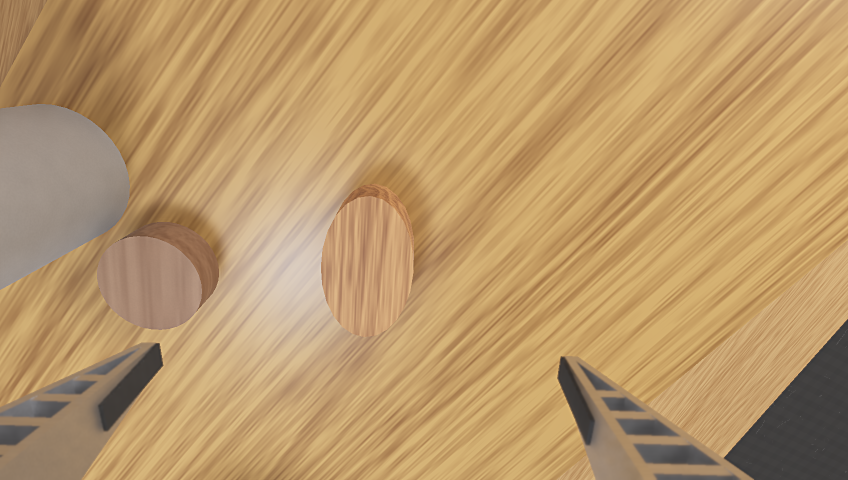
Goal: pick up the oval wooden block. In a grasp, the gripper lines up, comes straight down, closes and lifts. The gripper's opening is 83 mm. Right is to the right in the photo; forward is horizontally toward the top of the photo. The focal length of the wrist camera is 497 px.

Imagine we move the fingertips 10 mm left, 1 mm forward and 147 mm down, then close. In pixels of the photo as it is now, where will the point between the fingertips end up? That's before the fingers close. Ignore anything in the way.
[374, 186]

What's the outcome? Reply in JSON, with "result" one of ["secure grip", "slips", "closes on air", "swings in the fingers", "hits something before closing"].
{"result": "slips"}

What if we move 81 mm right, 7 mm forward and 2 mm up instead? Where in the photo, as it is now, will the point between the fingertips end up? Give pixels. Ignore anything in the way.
[758, 336]

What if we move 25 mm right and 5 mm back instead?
[478, 379]

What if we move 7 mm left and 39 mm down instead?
[353, 282]

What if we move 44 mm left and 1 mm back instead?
[153, 366]
